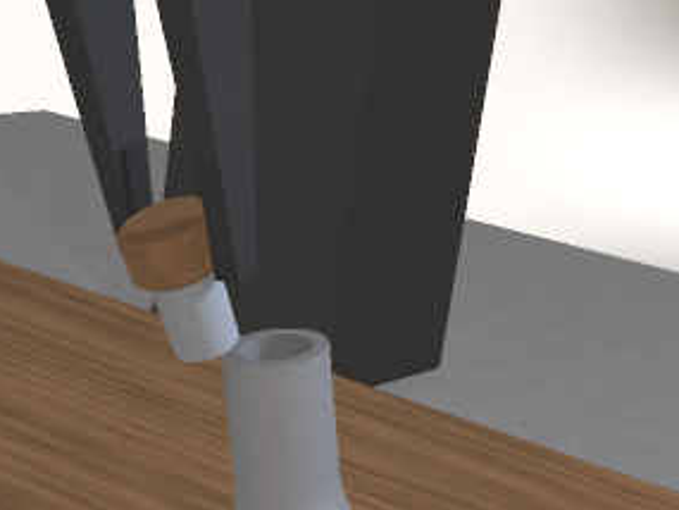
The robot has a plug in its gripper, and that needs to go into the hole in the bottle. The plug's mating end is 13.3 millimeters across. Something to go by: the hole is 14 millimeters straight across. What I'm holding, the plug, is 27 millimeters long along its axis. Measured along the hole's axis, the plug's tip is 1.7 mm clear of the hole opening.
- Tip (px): [207, 343]
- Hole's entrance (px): [274, 347]
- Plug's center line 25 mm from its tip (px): [167, 228]
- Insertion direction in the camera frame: [0.14, 0.92, 0.38]
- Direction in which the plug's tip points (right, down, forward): [0.33, 0.81, 0.49]
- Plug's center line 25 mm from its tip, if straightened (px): [193, 215]
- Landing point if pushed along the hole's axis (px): [207, 352]
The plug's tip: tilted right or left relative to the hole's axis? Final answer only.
Right
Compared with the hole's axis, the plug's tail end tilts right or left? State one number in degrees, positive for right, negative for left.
-11
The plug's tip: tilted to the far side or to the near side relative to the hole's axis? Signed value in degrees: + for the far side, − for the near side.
9
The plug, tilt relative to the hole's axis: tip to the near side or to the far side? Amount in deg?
Far side, 9 degrees
